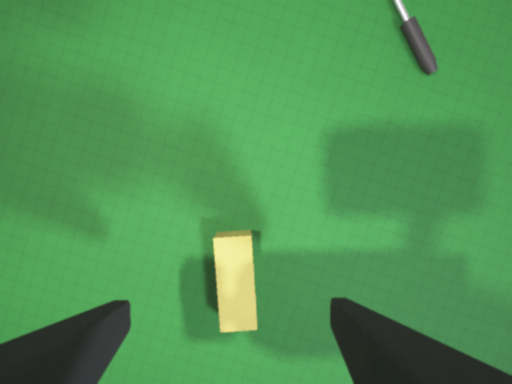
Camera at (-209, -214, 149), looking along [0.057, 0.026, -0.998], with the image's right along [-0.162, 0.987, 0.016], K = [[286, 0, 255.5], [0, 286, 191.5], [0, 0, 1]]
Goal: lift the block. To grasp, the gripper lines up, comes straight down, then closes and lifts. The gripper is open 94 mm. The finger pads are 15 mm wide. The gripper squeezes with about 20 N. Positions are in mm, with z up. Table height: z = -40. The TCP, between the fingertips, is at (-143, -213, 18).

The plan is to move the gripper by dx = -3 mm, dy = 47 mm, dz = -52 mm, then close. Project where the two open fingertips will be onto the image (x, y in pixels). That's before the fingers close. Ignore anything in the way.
(235, 282) and (378, 280)

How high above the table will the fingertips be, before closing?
6 mm

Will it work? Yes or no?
No
